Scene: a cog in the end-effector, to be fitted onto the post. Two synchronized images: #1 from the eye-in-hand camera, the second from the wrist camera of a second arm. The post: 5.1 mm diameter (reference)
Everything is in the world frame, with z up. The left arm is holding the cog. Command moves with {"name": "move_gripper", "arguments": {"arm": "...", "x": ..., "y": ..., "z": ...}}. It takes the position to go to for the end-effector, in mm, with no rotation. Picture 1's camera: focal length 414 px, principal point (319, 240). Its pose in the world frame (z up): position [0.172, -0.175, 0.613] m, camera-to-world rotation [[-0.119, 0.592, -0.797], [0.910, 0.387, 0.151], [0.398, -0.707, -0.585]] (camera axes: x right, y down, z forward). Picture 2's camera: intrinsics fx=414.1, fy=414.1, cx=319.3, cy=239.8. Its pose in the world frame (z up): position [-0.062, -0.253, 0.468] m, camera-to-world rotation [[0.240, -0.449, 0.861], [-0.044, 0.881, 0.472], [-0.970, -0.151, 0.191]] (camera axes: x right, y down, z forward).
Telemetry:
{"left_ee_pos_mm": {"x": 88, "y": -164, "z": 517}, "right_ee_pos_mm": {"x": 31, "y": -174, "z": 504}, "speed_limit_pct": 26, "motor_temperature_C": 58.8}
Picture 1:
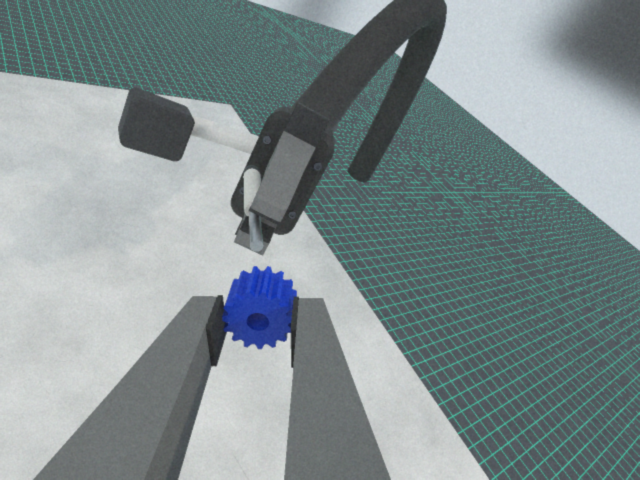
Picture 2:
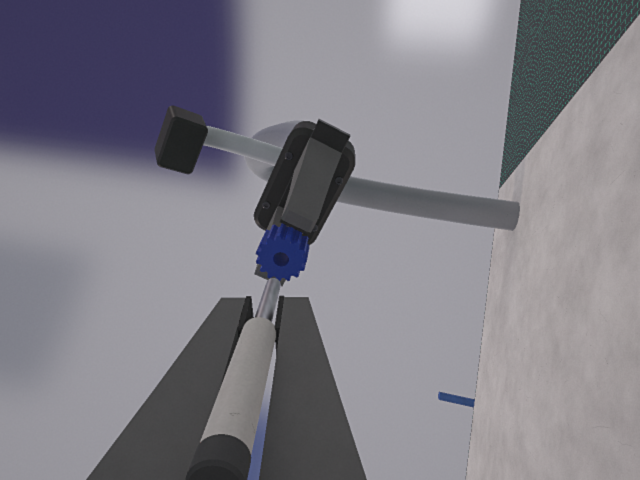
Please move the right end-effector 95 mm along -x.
{"name": "move_gripper", "arguments": {"arm": "right", "x": -64, "y": -174, "z": 504}}
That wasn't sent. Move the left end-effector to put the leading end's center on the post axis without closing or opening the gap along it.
{"name": "move_gripper", "arguments": {"arm": "left", "x": 88, "y": -165, "z": 517}}
